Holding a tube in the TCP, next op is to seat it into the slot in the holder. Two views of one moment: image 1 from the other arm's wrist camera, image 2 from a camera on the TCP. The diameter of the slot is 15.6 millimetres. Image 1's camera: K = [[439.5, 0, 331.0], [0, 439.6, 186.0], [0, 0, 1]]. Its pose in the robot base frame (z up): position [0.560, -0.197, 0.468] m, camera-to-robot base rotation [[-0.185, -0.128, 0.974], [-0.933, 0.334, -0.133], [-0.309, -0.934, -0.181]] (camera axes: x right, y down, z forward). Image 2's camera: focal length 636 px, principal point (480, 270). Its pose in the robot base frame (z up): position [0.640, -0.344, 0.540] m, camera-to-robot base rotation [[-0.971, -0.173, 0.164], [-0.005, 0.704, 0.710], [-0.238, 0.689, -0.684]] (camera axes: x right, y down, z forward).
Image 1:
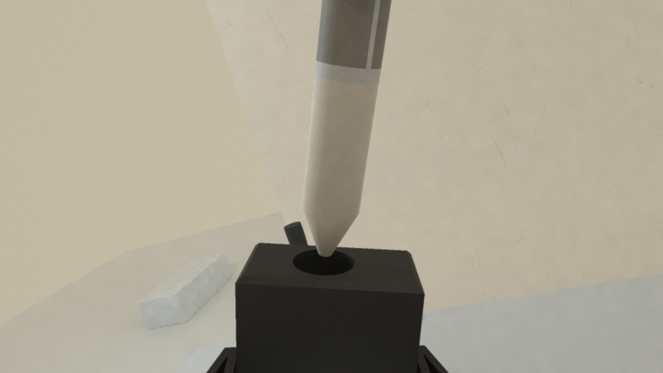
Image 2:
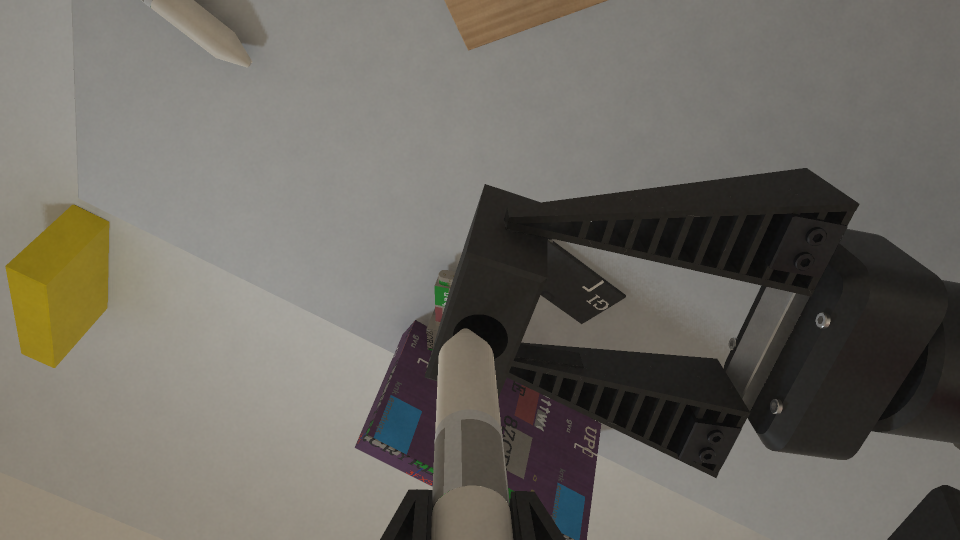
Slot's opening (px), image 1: (323, 261)
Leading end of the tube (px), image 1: (325, 253)
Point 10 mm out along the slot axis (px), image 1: (325, 224)
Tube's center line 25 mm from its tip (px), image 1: (336, 162)
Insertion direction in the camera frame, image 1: [-0.04, 0.97, 0.26]
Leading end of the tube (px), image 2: (465, 334)
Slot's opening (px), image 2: (480, 338)
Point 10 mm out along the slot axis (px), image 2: (476, 358)
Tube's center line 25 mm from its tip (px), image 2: (467, 384)
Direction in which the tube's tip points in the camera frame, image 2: [-0.04, -0.40, 0.92]
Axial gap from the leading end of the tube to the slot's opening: 0.4 mm
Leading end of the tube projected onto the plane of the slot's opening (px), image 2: (465, 333)
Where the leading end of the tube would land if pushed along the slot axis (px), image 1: (325, 254)
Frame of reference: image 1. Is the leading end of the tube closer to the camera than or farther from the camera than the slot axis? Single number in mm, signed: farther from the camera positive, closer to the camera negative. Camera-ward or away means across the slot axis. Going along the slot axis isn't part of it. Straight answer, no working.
4.4
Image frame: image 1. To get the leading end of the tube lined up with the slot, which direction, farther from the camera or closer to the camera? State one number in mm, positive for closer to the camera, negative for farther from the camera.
4.4
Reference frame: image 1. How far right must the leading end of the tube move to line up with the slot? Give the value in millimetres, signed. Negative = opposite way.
-0.3
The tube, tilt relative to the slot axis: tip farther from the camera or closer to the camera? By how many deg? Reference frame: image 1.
7° farther
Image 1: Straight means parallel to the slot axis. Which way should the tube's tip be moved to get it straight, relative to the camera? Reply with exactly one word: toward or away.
toward
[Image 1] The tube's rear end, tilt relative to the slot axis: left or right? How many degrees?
4° right
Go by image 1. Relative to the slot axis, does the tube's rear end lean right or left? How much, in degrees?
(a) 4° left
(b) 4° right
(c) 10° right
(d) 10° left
b
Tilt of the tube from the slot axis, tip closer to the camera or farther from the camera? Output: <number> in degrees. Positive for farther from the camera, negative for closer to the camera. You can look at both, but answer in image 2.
4
